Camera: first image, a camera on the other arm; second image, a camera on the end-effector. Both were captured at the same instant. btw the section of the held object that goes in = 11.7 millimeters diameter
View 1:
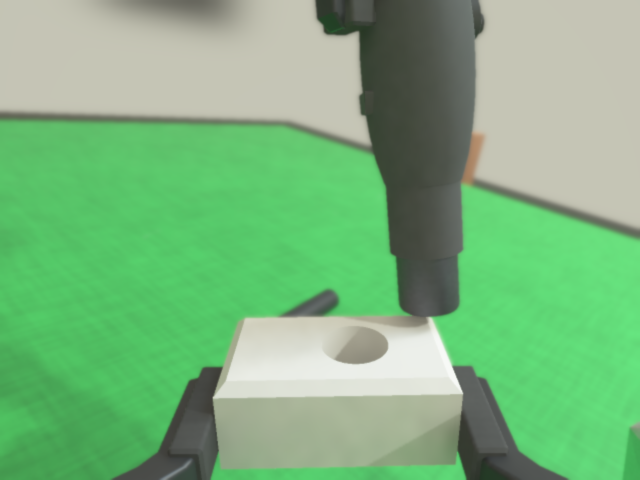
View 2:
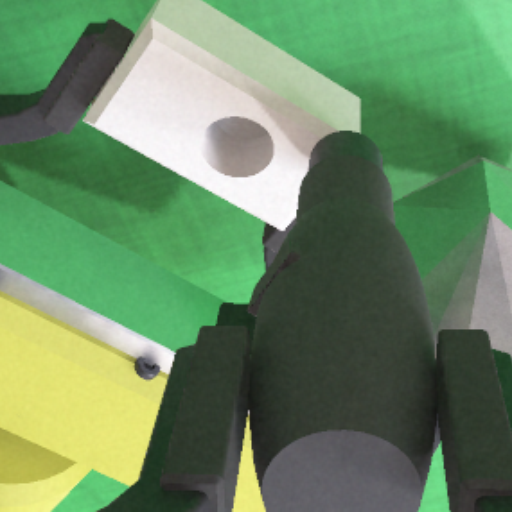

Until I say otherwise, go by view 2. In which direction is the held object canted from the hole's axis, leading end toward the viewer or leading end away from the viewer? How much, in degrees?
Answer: 8.9° away

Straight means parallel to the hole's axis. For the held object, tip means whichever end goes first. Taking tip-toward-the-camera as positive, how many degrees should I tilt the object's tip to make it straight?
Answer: 8.9 degrees

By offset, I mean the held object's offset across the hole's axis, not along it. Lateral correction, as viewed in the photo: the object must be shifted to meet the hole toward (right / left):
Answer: Left

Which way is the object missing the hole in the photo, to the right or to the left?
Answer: It's missing it to the right.
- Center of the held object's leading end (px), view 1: (429, 305)
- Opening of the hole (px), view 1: (354, 343)
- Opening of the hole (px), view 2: (237, 147)
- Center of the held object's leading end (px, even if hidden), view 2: (345, 162)
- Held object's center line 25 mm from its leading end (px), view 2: (344, 248)
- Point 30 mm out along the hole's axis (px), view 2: (207, 278)
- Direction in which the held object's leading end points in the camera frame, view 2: [0.01, -0.34, 0.94]
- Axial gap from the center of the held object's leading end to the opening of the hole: 2.2 mm
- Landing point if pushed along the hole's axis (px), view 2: (346, 154)
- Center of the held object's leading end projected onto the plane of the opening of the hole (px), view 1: (428, 315)

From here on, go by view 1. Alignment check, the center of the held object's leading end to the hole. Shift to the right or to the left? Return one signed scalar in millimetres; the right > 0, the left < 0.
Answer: -13.3

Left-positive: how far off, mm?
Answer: -13.3 mm
